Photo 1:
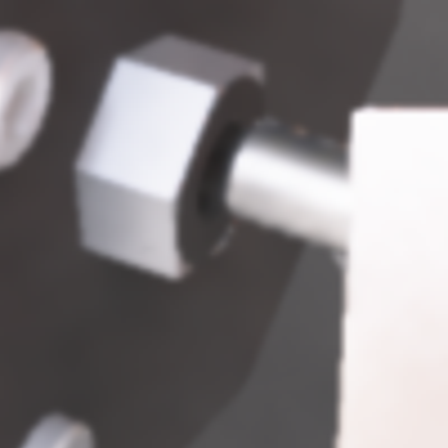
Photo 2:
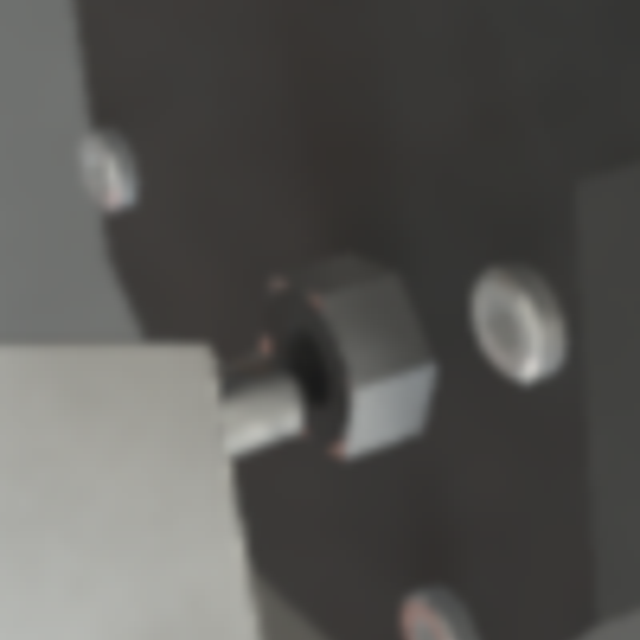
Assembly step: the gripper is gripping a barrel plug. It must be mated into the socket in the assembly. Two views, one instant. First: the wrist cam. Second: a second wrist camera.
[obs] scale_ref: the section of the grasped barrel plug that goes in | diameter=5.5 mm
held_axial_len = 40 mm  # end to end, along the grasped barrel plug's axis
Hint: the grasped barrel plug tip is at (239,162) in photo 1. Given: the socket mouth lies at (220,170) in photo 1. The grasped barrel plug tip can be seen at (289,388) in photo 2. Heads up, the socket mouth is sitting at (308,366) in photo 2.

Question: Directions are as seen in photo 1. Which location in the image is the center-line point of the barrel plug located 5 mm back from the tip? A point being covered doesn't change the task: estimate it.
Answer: (321,191)

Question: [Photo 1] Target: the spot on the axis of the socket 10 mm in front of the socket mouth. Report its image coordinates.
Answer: (387,224)

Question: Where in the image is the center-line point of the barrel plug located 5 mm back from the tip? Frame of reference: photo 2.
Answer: (223,412)

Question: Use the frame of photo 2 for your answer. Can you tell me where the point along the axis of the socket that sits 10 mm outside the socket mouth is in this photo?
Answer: (171,410)

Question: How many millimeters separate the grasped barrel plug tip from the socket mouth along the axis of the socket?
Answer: 1 mm

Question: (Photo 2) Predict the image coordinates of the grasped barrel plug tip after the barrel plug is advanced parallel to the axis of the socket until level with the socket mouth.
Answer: (307,382)

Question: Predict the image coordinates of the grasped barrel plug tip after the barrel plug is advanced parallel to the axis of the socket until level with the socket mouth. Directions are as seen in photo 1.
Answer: (217,155)

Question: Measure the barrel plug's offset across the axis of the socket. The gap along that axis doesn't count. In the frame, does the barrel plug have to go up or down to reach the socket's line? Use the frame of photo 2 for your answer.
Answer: It has to go up in the frame.

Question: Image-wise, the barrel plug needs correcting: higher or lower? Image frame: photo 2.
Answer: Higher

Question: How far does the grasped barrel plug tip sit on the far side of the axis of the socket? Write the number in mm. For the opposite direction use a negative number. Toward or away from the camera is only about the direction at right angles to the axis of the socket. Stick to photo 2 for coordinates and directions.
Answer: 1

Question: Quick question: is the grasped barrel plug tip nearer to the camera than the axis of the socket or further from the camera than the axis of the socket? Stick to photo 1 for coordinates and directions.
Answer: nearer
